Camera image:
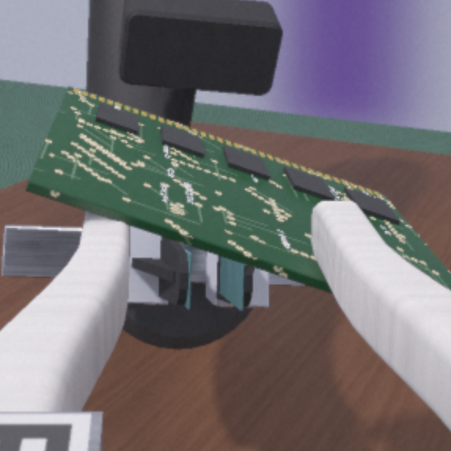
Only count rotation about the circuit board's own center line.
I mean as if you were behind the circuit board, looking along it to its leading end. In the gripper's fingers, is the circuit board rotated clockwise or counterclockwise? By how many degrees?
clockwise, 19°

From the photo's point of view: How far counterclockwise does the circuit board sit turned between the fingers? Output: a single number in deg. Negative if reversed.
-19

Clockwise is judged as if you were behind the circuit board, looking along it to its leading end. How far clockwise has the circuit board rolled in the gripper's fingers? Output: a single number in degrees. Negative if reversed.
19
